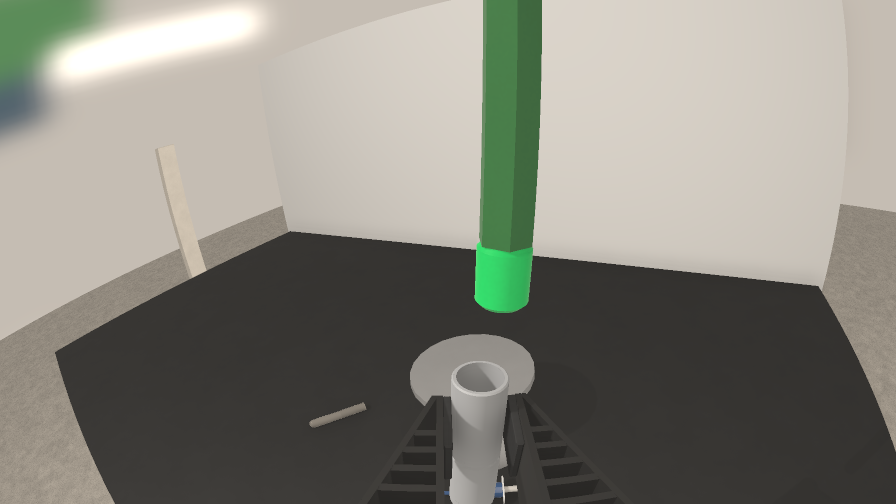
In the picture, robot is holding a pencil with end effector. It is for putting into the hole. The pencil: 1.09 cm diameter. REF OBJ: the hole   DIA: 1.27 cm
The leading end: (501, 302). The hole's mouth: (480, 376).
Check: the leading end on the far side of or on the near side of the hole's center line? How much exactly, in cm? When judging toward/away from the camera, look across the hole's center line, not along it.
1.07 cm to the near side

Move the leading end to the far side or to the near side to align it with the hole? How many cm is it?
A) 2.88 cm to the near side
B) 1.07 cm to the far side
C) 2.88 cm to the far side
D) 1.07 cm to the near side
B

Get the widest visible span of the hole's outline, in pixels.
49

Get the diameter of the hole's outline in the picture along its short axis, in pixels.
29

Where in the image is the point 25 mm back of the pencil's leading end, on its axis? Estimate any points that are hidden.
(508, 179)

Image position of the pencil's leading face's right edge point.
(523, 303)

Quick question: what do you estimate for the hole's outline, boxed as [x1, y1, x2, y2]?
[456, 362, 504, 392]

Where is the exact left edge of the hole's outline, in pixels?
(456, 374)

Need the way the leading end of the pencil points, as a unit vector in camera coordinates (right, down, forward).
[0.00, 0.93, 0.36]

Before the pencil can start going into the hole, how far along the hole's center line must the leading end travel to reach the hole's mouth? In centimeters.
2.76 cm

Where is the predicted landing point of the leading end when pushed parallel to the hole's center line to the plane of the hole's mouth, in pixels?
(492, 404)

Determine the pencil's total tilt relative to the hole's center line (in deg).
1.1
